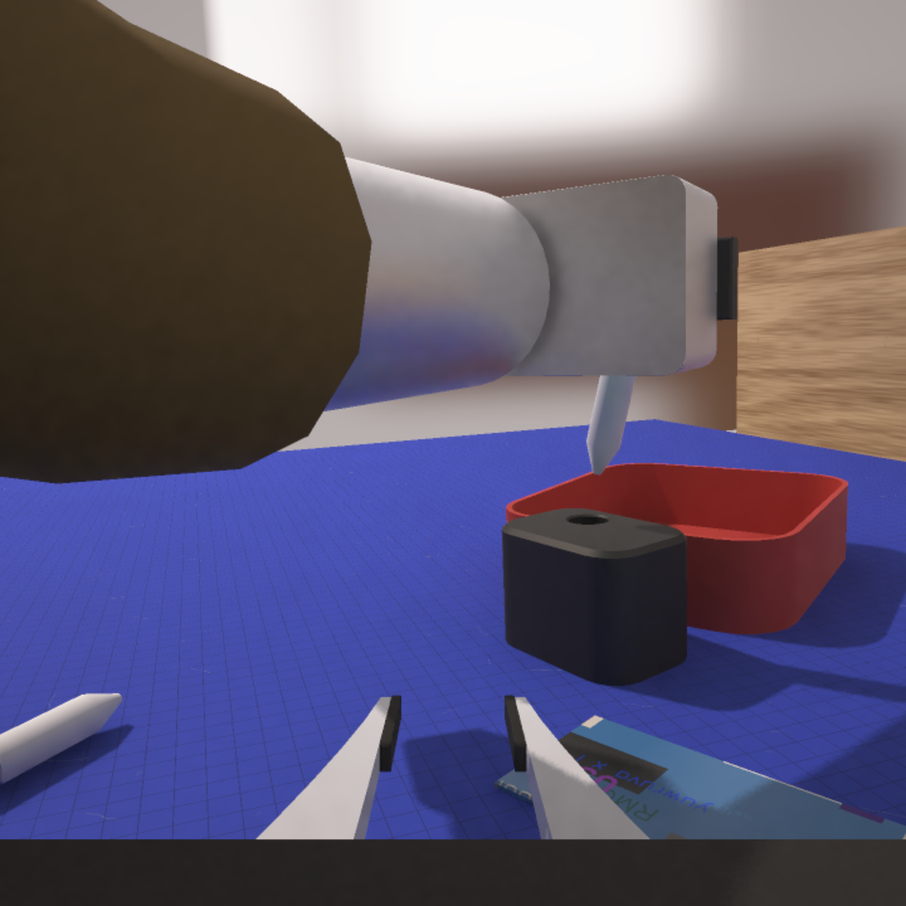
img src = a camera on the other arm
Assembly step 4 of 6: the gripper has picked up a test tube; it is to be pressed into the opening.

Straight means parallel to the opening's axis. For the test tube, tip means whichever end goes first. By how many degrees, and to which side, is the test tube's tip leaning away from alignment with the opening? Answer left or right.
13 degrees, left
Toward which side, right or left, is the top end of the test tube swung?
right
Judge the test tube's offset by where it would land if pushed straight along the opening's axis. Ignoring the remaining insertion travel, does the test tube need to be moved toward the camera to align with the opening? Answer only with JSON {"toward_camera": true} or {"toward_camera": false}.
{"toward_camera": false}
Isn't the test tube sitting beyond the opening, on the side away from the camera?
No
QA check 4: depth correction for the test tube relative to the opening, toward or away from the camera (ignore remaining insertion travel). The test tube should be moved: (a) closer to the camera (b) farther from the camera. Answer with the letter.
b
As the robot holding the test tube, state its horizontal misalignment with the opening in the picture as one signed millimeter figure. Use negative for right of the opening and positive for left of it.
-3 mm
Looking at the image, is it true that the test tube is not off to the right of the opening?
No
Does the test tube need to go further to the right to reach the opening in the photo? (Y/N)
N
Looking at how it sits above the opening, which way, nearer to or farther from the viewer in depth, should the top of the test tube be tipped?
Away from the viewer
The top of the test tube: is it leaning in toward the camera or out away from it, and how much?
In toward the camera, 4 degrees
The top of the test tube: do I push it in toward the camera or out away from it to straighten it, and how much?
Out away from the camera, 4 degrees
